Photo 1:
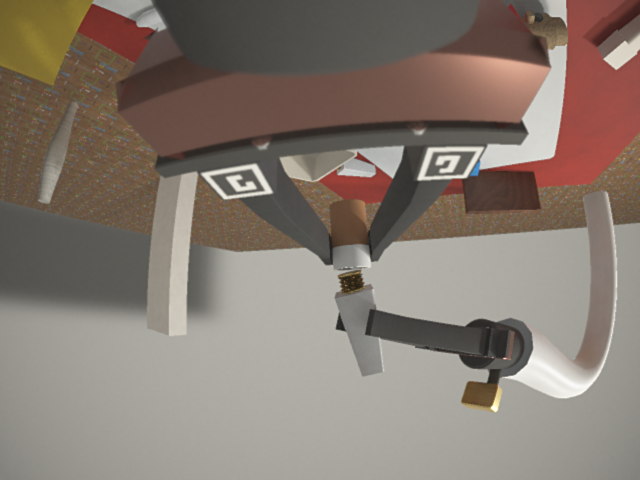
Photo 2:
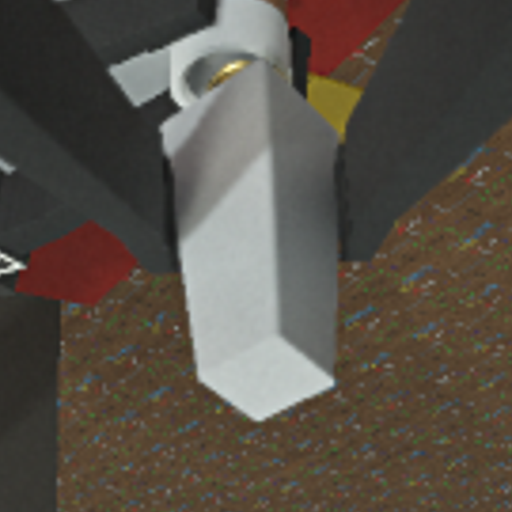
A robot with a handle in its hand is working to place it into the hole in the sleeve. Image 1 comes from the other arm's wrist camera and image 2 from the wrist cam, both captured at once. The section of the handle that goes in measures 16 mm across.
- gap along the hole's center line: 2.0 mm
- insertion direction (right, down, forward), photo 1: [-0.06, -0.98, 0.18]
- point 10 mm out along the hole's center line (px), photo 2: [231, 127]
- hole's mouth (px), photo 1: [352, 268]
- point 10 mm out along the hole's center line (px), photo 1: [353, 285]
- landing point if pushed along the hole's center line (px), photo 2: [248, 84]
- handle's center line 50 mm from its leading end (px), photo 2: [261, 295]
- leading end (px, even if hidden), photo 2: [248, 93]
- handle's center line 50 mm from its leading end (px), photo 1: [367, 347]
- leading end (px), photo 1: [349, 272]
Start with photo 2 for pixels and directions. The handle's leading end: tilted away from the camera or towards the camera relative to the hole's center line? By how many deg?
away, 13°
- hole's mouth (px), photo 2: [231, 85]
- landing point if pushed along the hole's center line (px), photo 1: [348, 269]
